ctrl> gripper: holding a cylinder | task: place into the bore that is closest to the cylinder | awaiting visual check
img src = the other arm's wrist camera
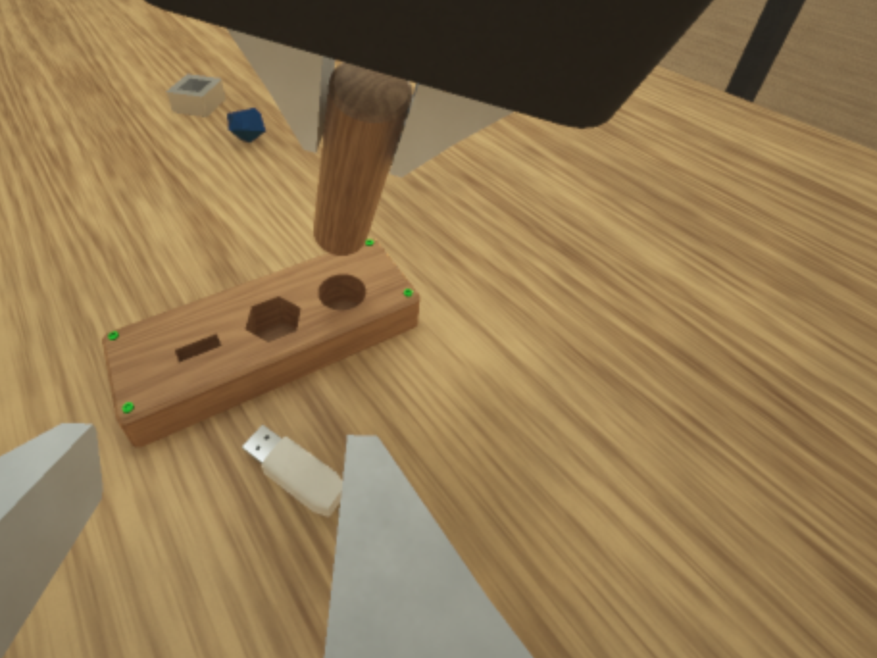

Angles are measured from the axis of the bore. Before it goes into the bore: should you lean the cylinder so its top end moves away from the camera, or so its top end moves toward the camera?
away
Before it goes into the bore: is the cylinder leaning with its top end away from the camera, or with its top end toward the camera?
toward
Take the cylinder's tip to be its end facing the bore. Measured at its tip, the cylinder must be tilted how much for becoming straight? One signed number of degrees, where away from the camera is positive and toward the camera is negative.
-23°
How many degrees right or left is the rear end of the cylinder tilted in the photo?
7° right.
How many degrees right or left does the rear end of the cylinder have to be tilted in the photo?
7° left.
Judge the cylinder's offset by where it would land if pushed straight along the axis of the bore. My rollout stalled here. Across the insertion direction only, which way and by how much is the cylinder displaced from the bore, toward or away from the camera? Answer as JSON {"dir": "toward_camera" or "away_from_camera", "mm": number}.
{"dir": "toward_camera", "mm": 5.0}
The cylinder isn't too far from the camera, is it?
No, it isn't.
